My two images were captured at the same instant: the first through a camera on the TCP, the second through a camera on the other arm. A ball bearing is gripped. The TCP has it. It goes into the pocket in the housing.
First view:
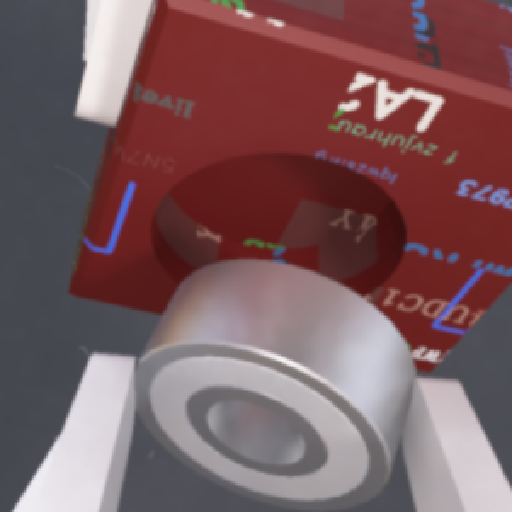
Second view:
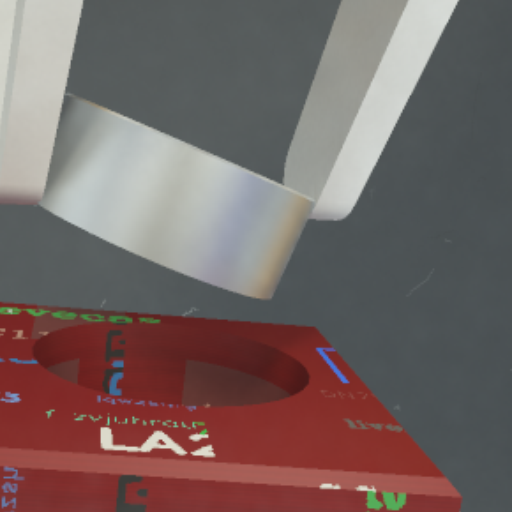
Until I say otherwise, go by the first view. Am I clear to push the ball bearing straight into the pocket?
No. Tilt the ball bearing's tail end 18 deg right and 4 deg away from the camera, pivoting on its leading end. Shift the ball bearing 1.7 mm left and 5.5 mm toward the camera. Then guide it straight in.

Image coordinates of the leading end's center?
(289, 351)

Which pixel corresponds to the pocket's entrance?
(278, 243)

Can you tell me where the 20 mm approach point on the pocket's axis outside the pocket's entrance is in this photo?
(274, 378)

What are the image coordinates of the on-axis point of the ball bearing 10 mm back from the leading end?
(262, 416)

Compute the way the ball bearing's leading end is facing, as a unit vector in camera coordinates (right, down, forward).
[0.33, -0.68, 0.66]

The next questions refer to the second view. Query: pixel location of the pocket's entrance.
(170, 358)

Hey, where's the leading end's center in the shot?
(149, 243)

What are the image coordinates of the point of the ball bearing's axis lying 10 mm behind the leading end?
(183, 165)

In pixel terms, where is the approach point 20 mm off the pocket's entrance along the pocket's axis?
(188, 190)

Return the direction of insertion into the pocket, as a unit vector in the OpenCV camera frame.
[-0.09, 0.97, 0.24]

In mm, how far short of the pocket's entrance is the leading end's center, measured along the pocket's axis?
12.7 mm

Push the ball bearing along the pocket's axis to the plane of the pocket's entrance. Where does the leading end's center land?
(139, 345)

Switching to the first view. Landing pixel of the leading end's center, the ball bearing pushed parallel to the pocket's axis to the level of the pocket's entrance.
(291, 270)

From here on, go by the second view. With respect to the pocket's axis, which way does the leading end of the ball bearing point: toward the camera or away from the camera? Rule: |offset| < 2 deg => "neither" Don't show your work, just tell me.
Toward

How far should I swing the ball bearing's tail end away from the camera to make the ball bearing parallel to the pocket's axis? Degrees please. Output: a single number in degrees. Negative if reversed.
-4

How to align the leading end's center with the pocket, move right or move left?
Right
